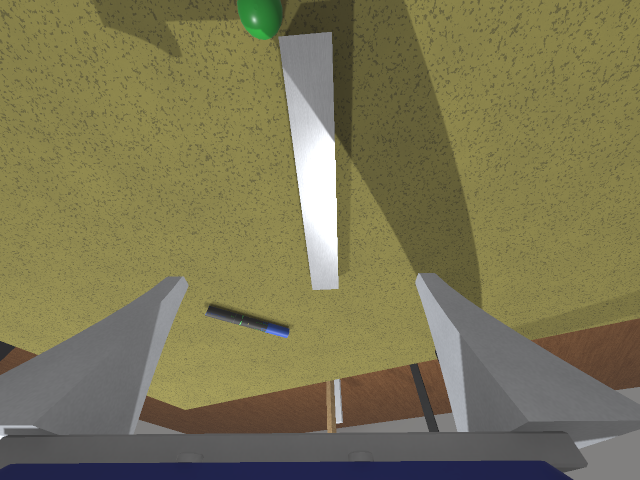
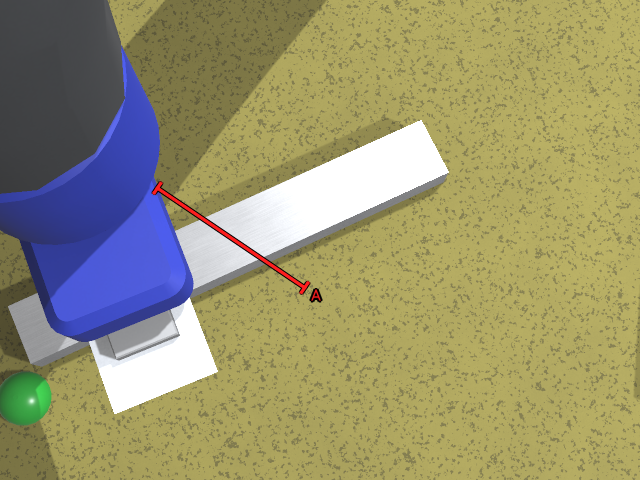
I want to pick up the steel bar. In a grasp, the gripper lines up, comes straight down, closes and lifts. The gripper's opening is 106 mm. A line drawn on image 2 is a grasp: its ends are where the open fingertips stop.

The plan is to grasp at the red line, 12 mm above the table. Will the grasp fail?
Yes.

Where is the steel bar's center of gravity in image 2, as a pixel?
[233, 241]
